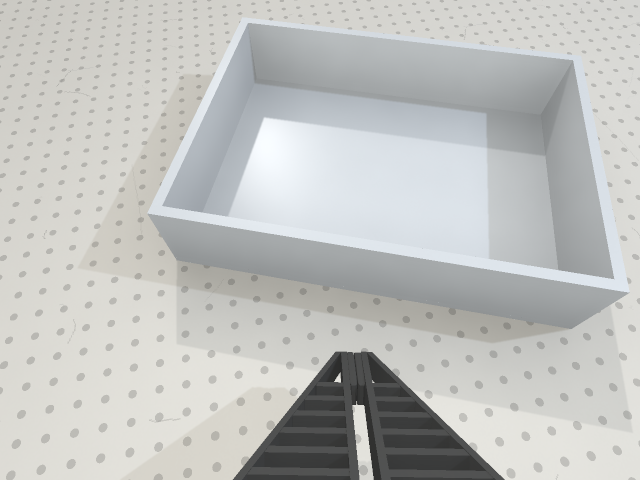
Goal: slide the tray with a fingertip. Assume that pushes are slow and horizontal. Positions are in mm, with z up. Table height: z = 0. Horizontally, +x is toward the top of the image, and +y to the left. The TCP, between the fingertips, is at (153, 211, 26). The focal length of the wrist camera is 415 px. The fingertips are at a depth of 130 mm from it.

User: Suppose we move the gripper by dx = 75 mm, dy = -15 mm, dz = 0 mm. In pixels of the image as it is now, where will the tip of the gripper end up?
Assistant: (383, 173)

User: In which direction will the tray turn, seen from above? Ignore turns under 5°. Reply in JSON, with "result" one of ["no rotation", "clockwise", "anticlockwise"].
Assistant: {"result": "no rotation"}
